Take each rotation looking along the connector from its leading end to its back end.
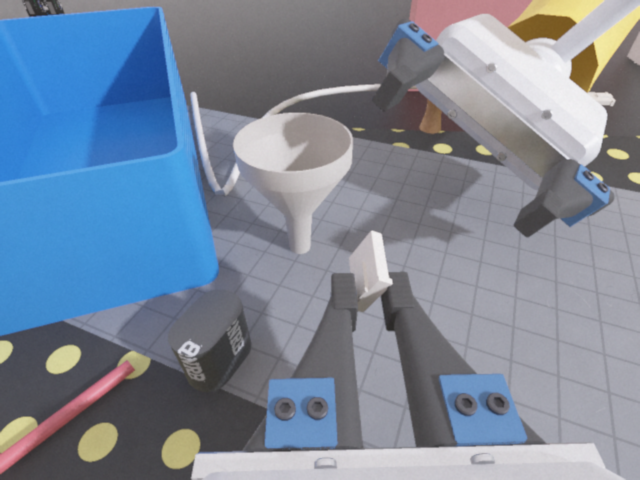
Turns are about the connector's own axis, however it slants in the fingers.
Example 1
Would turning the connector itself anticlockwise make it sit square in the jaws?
No
